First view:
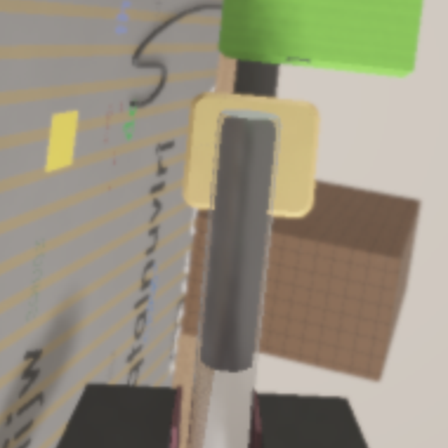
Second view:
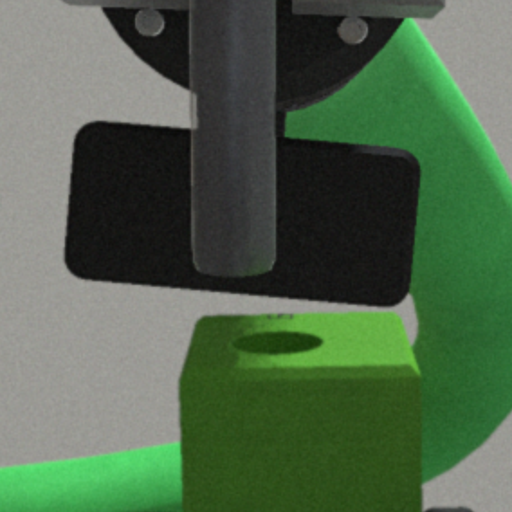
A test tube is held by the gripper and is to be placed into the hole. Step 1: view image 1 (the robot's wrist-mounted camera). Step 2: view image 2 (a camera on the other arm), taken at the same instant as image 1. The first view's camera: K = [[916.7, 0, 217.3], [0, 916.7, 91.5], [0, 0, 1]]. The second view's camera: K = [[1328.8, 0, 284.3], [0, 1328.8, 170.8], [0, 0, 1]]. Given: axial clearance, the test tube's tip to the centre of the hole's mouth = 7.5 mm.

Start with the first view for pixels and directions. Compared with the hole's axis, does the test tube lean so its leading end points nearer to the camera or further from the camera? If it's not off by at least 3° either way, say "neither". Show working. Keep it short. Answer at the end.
Leading end at (250, 114)
30 mm back along its center line: (228, 338)
If it were straight, that would be at (223, 341)
The difference has a component of 2.6 px further from the camera
At about 2.78 px/mm, that's 2.6 / 2.78 = 0.9 mm
Its back end leans asin(0.9 / 30) = 2° that way, so its leading end points nearer to the camera
So: neither

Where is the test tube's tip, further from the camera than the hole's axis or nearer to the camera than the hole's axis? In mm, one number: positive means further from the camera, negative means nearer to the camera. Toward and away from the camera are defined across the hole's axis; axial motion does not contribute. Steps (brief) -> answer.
Leading end at (250, 114), hole at (289, 59)
Gap along the axis ≈ 7.5 mm
Pushed straight in, it lands at (257, 55)
Its miss has a component of 0.4 px nearer to the camera
Scale that way ≈ 0.43 px/mm
Offset = 0.4 / 0.43 = 0.9 mm
So: -0.9

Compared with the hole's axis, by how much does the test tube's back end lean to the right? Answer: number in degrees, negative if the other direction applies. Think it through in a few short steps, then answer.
Leading end at (250, 114)
30 mm back along its center line: (228, 338)
If it were straight, that would be at (223, 341)
The difference has a component of 4.2 px to the right
At about 7.64 px/mm, that's 4.2 / 7.64 = 0.5 mm
Its back end leans asin(0.5 / 30) = 1° that way, so its leading end points to the left
So: 1

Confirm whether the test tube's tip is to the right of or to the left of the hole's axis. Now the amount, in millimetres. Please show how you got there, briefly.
Leading end at (250, 114), hole at (289, 59)
Gap along the axis ≈ 7.5 mm
Pushed straight in, it lands at (257, 55)
Its miss has a component of 32.4 px to the left
Scale that way ≈ 7.89 px/mm
Offset = 32.4 / 7.89 = 4.1 mm
So: Left, 4.1 mm
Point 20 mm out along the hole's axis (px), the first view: (270, 212)
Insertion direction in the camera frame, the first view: [0.11, -0.99, -0.10]
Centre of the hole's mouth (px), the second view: (277, 342)
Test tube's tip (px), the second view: (234, 267)
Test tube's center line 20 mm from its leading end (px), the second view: (232, 65)
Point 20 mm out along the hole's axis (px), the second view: (273, 141)
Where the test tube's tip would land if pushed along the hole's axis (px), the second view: (236, 341)
